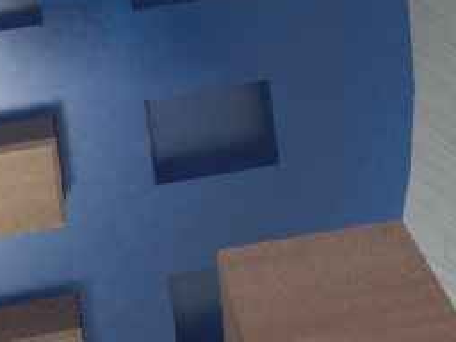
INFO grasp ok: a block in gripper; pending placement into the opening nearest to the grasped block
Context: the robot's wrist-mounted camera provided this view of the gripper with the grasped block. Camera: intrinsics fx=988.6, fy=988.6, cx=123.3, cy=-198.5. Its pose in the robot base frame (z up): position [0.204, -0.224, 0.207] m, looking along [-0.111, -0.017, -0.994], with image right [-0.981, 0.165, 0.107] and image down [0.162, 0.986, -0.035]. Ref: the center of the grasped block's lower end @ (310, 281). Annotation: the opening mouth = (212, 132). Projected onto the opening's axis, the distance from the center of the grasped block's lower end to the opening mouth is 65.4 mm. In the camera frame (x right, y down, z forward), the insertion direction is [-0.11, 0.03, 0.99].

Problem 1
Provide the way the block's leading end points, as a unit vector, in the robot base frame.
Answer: [-0.03, -0.27, -0.96]
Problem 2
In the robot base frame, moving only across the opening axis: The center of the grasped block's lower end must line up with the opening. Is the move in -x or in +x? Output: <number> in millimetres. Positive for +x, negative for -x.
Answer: 0.0
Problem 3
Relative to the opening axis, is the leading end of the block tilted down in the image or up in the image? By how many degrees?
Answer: up, 16°
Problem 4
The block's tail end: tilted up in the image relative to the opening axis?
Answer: no
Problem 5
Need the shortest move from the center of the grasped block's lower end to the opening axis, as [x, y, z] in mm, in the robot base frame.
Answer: [0.0, 0.0, 0.0]
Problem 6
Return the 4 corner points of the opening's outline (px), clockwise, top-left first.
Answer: (143, 100), (268, 79), (280, 164), (155, 186)
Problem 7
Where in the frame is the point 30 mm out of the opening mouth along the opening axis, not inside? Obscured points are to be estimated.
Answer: (247, 186)
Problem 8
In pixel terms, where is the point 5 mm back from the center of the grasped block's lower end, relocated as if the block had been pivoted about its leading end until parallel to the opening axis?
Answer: (322, 299)
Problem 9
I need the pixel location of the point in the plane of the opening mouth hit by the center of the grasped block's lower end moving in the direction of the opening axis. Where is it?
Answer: (212, 132)
